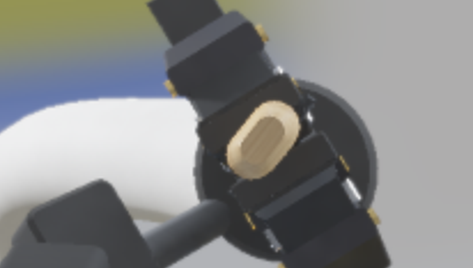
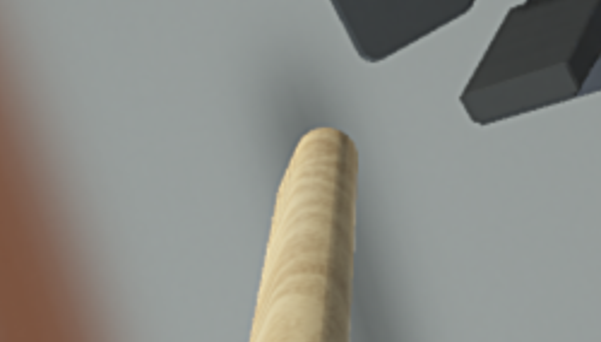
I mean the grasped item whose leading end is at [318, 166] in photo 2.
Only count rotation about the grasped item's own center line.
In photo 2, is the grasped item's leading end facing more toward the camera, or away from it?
away

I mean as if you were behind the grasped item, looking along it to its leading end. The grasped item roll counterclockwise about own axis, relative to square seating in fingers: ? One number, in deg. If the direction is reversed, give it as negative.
-19.5

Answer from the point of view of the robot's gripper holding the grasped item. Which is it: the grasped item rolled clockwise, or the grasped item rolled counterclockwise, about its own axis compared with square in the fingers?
clockwise

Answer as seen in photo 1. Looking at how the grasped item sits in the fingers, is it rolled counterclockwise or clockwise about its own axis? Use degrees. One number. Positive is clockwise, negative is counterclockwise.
-19.5

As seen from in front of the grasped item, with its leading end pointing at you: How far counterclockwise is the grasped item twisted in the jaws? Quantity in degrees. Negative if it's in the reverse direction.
19.5
